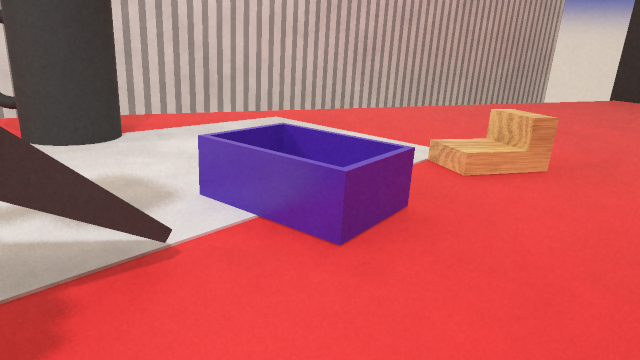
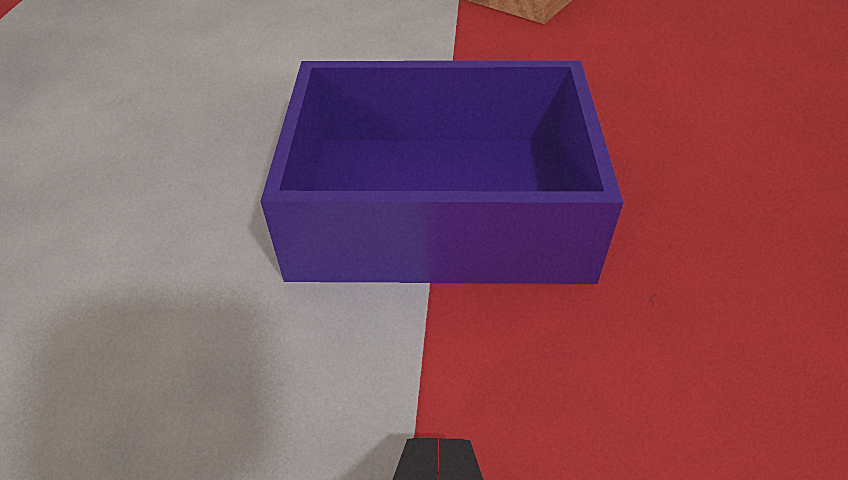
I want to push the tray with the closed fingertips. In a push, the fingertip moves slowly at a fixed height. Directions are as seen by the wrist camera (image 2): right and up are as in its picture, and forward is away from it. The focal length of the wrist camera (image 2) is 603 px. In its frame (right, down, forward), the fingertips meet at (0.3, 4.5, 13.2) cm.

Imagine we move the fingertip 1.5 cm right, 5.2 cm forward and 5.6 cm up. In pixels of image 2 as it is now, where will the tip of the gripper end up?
(485, 204)

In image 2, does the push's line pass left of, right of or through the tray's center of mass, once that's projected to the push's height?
Right of it

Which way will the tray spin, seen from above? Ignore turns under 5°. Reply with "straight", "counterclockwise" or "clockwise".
counterclockwise
